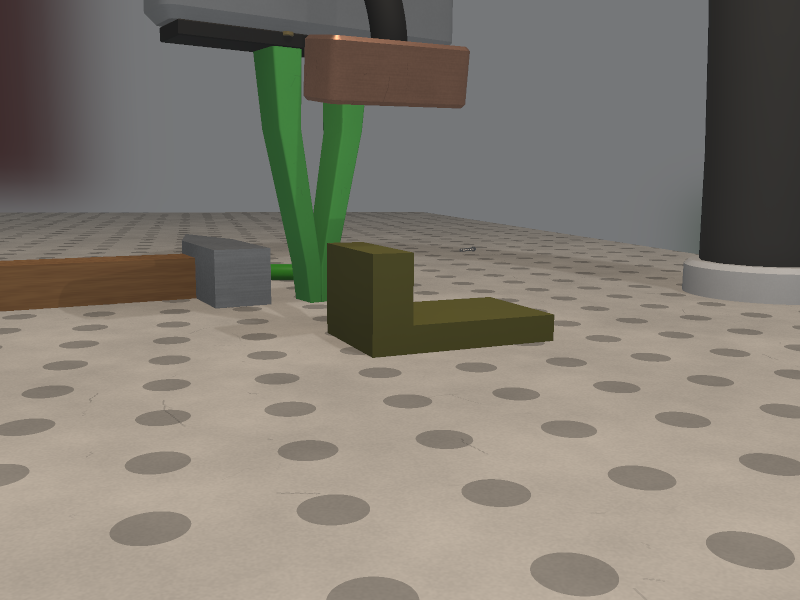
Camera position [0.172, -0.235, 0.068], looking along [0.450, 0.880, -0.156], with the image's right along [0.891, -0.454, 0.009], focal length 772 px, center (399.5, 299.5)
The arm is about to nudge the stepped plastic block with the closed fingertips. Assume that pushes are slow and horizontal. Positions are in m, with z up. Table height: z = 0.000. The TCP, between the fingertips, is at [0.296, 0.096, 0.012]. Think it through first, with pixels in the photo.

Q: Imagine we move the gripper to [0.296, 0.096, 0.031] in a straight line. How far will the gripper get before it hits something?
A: Path of the gripper's tip: [314, 299] to [313, 259]
Height above the table: 0.012 m to 0.031 m
Nothing is in the way.
Answer: All the way
